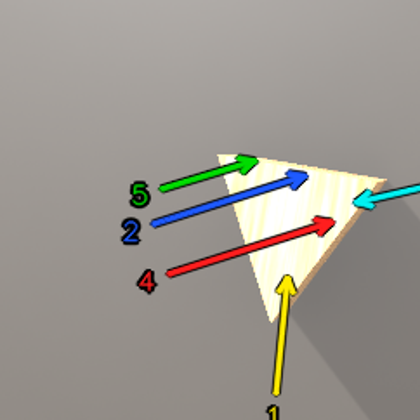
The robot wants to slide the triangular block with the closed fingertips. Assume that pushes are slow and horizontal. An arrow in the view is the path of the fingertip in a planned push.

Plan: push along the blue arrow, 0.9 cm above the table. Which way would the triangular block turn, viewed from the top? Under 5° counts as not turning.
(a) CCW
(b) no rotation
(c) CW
c

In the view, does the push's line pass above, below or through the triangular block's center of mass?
Above it

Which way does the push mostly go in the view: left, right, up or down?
right

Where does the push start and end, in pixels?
From [153, 223] to [304, 176]
